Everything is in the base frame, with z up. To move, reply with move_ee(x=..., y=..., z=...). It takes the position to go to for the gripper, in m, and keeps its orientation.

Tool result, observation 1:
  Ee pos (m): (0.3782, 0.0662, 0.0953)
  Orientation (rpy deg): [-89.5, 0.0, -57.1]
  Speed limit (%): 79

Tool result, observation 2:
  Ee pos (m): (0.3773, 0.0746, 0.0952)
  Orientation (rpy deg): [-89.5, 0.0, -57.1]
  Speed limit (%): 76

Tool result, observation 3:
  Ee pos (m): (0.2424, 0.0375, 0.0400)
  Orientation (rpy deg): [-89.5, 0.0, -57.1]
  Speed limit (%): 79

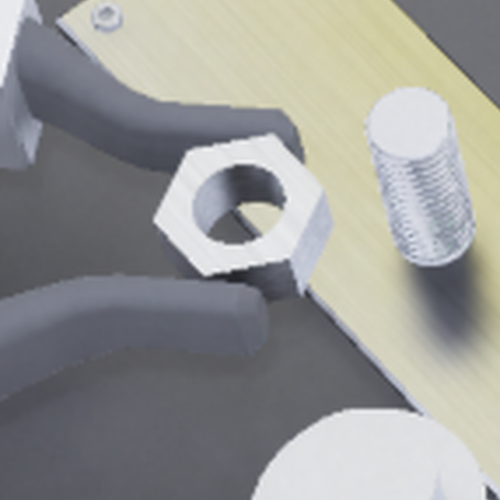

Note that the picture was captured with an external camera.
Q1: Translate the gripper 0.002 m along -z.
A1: move_ee(x=0.2424, y=0.0375, z=0.0380)
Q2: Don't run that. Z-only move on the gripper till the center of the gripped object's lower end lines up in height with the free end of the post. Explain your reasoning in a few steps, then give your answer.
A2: Now at (0.2424, 0.0375, 0.0400)
Move by (0.0000, 0.0000, -0.0042)
x: 0.2424 + 0.0000 = 0.2424
y: 0.0375 + 0.0000 = 0.0375
z: 0.0400 - 0.0042 = 0.0358
Final answer: move_ee(x=0.2424, y=0.0375, z=0.0358)
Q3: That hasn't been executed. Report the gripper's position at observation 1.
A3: (0.3782, 0.0662, 0.0953)
